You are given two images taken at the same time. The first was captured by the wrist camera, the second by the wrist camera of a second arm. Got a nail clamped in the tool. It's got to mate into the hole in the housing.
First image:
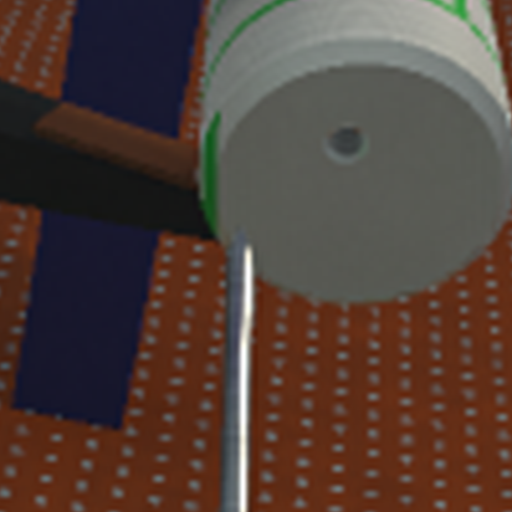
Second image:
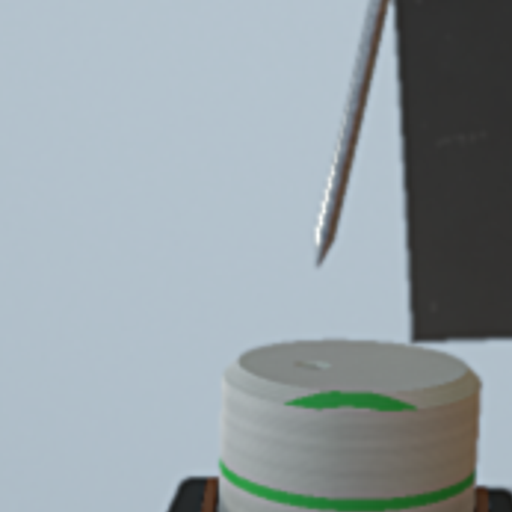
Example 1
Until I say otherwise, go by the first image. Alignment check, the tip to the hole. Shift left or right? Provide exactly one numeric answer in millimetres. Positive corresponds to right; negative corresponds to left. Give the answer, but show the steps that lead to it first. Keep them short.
Tip at (240, 227), hole at (346, 145)
Gap along the axis ≈ 13.4 mm
Pushed straight in, it lands at (242, 147)
Its miss has a component of 104.0 px left
Scale that way ≈ 10.7 px/mm
Offset = 104.0 / 10.7 = 9.7 mm
Answer: 9.7
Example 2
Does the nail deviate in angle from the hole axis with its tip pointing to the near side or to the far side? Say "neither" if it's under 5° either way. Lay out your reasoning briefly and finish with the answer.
If it were straight, the nail would be seen about 35° from end-on
It's seen about 46° from end-on
Its tail end leans 46 - 35 = 11° to the far side, so its tip points to the near side
Answer: Near side
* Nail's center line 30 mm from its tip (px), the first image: (234, 499)
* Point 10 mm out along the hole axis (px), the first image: (350, 204)
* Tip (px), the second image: (317, 268)
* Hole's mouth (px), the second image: (312, 364)
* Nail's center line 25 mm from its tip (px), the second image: (368, 46)
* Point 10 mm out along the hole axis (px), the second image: (315, 283)
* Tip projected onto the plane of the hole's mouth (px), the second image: (312, 385)
